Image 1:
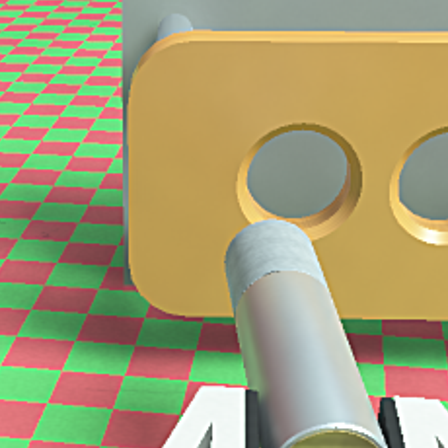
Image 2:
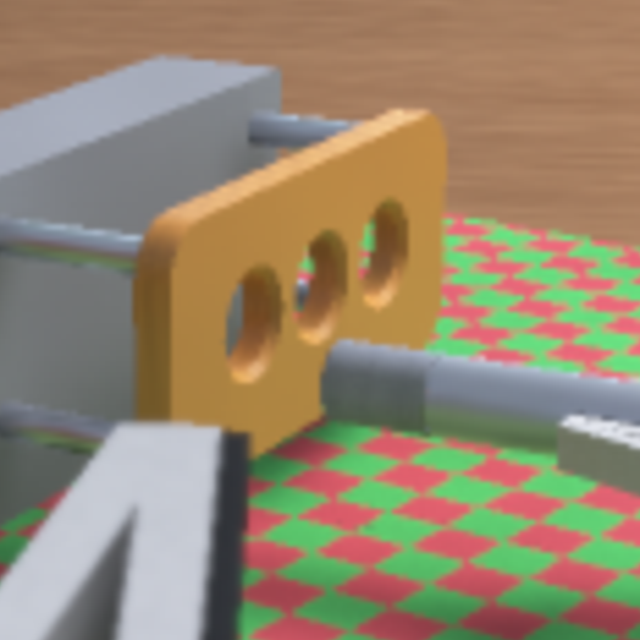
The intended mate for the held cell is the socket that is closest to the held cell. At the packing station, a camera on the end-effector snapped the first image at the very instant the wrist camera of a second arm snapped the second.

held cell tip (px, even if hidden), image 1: x=269, y=260
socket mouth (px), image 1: x=299, y=184
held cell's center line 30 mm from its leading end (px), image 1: x=306, y=392
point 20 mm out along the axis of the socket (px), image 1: x=315, y=248
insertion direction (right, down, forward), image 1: [0.03, -0.52, 0.85]
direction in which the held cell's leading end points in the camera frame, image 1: [-0.02, -0.52, 0.85]
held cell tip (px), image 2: x=334, y=380
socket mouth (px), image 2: x=254, y=323
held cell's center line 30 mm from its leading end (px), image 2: x=563, y=414
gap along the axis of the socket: 14 mm
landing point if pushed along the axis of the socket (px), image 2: x=237, y=363
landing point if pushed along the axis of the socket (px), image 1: x=261, y=215
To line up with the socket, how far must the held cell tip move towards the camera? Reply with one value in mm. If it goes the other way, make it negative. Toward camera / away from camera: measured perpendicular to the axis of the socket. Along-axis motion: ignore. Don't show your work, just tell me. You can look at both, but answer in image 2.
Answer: -3
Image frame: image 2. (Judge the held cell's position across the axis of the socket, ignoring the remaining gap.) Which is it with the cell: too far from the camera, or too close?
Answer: Too close to the camera, 3 mm.
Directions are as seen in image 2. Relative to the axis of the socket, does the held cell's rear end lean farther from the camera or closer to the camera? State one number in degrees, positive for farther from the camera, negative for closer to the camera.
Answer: 3
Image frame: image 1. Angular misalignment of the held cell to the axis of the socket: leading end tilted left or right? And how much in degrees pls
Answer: left, 3°
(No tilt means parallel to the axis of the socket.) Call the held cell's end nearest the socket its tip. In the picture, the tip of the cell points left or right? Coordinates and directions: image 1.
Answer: left
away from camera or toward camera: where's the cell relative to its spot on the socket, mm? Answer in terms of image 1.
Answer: away from camera, 3 mm
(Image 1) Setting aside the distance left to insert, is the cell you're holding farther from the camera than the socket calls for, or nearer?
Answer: Farther
